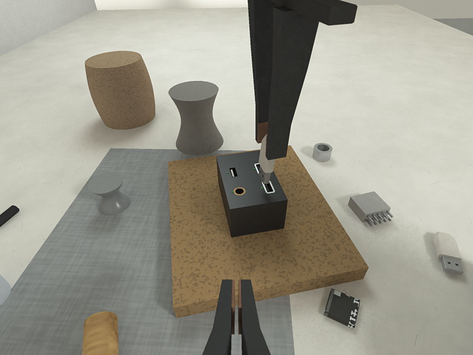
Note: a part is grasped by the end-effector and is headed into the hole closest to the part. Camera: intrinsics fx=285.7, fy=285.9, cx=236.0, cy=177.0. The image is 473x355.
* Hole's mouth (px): (268, 186)
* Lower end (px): (263, 179)
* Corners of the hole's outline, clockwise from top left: (263, 182), (269, 181), (273, 191), (267, 192)
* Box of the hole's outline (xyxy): [263, 181, 273, 192]
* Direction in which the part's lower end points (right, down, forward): [-0.07, 0.76, 0.64]
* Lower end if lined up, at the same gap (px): (269, 177)
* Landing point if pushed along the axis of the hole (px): (263, 188)

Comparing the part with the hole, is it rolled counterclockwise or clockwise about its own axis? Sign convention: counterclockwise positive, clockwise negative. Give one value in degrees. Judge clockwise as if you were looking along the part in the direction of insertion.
4

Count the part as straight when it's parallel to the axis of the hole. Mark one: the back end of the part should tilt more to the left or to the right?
left

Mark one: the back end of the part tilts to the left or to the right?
right

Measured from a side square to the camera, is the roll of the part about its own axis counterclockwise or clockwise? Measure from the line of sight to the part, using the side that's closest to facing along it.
Counterclockwise

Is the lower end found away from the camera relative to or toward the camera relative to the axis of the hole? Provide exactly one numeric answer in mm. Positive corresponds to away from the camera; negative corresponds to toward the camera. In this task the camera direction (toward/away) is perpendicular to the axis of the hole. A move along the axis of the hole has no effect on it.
-3

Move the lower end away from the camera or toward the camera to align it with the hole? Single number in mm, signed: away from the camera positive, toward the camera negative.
3

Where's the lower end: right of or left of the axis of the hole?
Left
